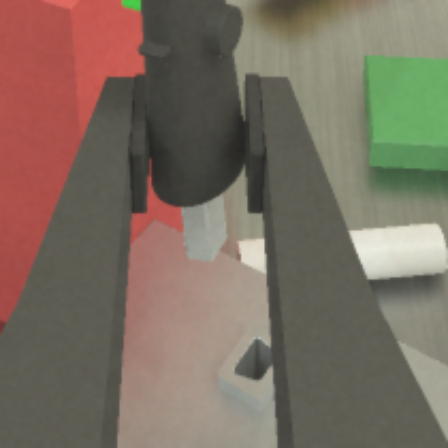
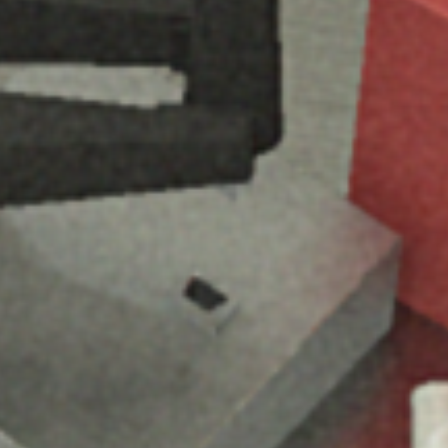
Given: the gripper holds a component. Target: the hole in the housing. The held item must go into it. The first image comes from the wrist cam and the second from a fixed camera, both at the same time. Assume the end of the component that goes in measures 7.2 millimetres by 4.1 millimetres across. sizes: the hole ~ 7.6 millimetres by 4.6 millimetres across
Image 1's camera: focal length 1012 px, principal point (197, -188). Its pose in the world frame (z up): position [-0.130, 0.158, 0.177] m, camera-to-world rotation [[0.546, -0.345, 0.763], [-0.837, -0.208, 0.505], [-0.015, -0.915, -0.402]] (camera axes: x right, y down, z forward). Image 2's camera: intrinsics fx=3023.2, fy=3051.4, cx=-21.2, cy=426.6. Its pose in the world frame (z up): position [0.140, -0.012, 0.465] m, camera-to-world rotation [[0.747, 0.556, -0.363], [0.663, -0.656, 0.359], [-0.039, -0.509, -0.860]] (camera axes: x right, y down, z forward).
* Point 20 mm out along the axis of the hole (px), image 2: (206, 227)
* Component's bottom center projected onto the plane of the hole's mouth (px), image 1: (209, 344)
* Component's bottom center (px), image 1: (208, 245)
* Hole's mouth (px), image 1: (256, 360)
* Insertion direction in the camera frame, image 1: [0.02, 0.92, 0.40]
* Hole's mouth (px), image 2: (203, 294)

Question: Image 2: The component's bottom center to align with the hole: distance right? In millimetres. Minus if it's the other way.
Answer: -3.4

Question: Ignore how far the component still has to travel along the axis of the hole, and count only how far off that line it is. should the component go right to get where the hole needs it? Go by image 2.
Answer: no

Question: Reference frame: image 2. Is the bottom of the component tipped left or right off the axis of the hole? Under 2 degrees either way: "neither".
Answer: neither

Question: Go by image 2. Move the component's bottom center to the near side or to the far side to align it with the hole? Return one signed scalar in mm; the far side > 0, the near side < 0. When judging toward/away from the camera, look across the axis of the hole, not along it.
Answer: -7.2

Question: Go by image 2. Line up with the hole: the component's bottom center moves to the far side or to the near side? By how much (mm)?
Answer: 7.2 mm to the near side
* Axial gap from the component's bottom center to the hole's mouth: 21.7 mm
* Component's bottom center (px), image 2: (229, 186)
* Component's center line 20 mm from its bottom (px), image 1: (198, 145)
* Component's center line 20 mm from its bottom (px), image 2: (232, 107)

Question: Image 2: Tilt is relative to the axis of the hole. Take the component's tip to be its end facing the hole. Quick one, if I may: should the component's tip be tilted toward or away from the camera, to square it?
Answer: Away

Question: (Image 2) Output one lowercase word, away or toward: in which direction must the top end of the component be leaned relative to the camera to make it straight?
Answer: toward
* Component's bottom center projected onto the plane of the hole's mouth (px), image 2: (225, 259)
